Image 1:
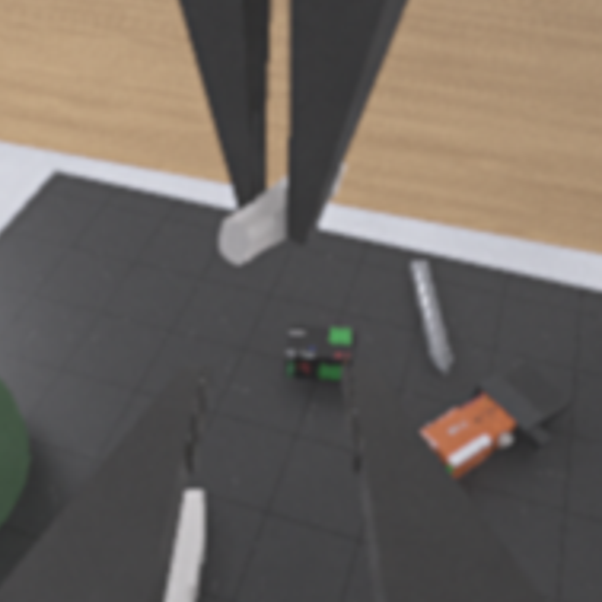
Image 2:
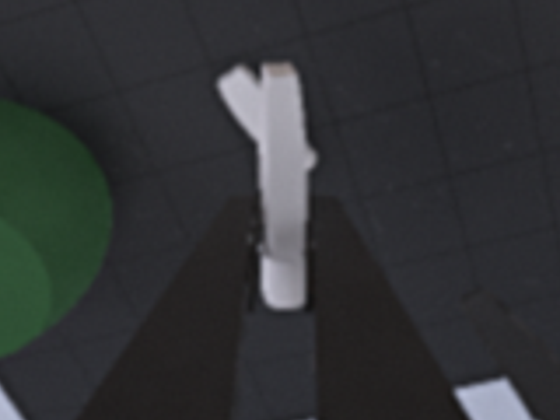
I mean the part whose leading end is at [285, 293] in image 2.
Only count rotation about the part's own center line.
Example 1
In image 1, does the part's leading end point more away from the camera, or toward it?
Toward

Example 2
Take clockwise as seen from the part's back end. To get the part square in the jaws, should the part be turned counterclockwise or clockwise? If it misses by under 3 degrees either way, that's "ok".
Clockwise
